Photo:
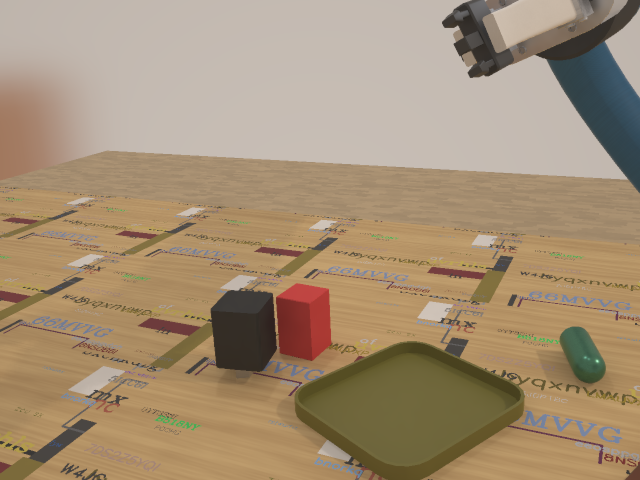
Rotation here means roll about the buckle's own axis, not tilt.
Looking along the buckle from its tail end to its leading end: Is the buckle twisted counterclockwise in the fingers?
no

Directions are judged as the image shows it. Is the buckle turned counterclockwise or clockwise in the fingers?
counterclockwise

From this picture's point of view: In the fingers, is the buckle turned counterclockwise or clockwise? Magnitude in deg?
counterclockwise, 5 degrees
